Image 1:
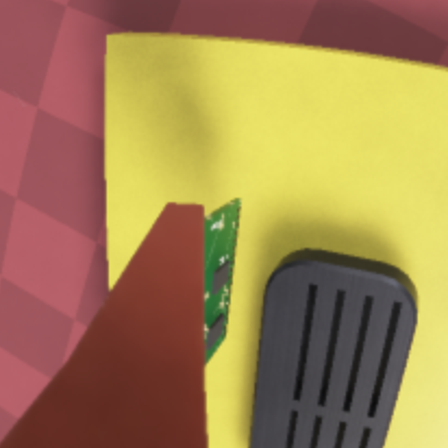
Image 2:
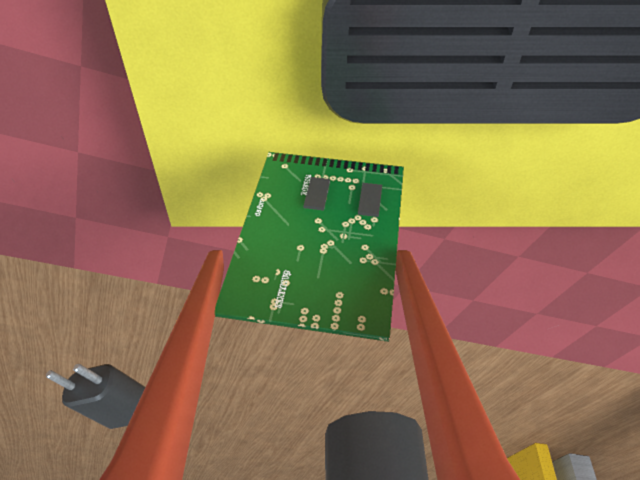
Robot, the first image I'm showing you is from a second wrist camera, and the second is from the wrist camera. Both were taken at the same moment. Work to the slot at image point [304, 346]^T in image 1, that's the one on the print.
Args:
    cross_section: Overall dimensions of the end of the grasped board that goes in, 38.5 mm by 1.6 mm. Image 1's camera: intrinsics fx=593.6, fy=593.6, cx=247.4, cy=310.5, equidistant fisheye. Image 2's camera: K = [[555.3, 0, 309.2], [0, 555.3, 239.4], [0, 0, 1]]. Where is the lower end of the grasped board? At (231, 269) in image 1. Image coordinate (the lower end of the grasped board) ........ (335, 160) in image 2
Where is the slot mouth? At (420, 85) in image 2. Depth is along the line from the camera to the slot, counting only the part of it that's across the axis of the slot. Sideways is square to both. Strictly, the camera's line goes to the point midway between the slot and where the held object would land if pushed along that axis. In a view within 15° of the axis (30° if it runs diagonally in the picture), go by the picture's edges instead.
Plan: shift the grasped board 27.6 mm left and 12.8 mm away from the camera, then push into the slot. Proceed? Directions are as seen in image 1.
Not yet. That move goes the wrong way. Tilt the grasped board's back end 10 deg away from the camera, pivoting on its leading end. Shift the grasped board 27.6 mm right and 12.8 mm away from the camera. Then slide it straight in.
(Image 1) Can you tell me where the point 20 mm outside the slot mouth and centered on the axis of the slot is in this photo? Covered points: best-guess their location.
(287, 386)
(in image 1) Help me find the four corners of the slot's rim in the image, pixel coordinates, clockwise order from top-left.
(309, 283), (317, 285), (300, 401), (292, 399)
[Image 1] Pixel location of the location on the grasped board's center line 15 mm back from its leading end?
(215, 286)
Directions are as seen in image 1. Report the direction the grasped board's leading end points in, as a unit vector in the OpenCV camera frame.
[0.22, -0.32, 0.92]
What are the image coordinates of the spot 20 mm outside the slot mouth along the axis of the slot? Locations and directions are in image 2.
(431, 135)
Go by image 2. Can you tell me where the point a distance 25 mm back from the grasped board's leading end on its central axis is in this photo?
(322, 223)
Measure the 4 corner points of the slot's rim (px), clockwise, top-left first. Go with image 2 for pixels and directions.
(345, 81), (497, 81), (495, 89), (345, 89)
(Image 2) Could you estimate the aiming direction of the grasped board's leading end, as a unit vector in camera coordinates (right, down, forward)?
[0.17, -0.73, 0.67]
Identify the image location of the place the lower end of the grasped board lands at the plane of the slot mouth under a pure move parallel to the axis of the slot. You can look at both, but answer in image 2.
(334, 148)
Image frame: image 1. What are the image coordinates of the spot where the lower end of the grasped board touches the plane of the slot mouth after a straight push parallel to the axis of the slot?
(236, 262)
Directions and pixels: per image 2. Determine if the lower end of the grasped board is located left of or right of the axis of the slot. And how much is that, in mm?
25.1 mm left
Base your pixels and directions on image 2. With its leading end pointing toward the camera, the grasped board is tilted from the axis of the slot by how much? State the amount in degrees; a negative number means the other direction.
-5
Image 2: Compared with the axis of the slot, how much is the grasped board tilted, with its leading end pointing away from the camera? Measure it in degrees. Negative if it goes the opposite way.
+5
